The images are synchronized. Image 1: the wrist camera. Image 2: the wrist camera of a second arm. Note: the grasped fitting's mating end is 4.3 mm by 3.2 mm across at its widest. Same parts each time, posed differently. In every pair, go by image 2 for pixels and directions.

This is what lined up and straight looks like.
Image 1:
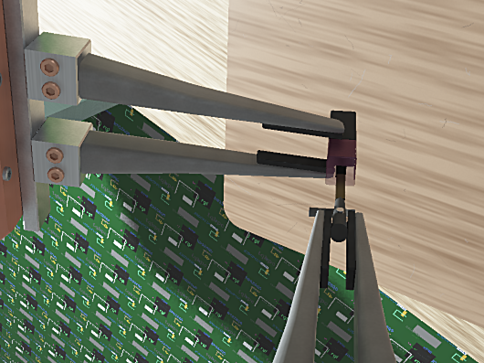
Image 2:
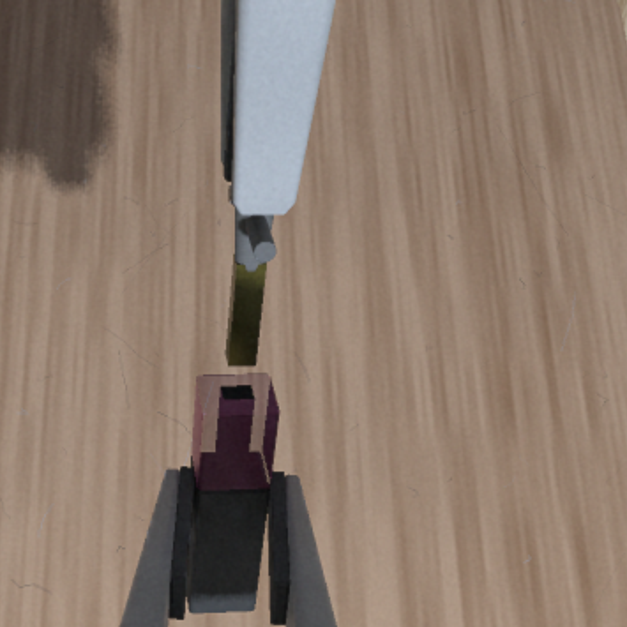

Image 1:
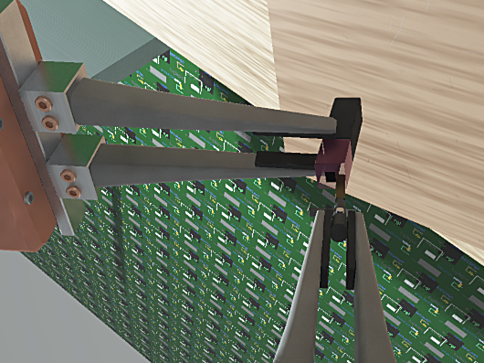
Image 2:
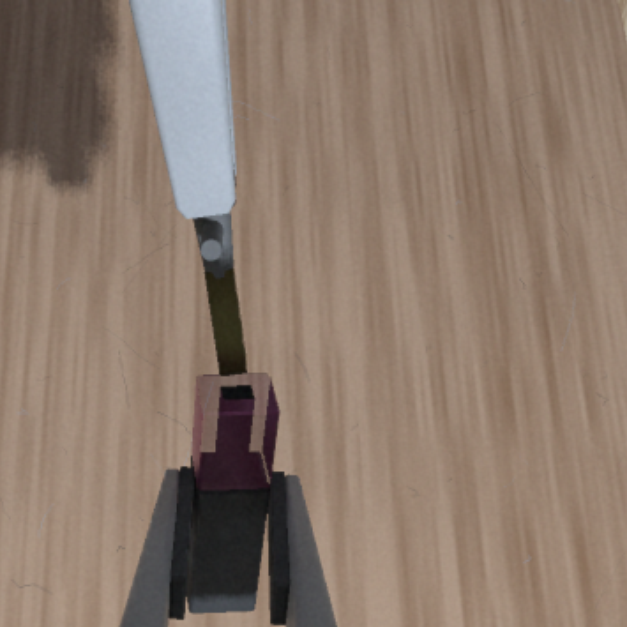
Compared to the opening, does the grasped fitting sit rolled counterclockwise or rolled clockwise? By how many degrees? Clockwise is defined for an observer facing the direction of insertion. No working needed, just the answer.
8 deg clockwise
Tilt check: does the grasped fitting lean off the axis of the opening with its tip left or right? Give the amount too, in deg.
12 deg right
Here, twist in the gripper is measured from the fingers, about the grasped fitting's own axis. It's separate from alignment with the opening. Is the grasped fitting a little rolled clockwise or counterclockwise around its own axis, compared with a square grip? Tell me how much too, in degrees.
0 deg
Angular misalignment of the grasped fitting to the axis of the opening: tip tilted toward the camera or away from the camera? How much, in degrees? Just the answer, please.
7 deg toward
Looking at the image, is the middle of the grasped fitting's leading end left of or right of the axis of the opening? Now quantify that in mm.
0.9 mm left
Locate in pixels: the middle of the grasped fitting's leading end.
[233, 370]
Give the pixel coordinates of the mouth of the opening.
[237, 392]
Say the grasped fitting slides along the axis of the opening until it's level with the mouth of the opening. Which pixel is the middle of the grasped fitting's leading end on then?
[233, 378]
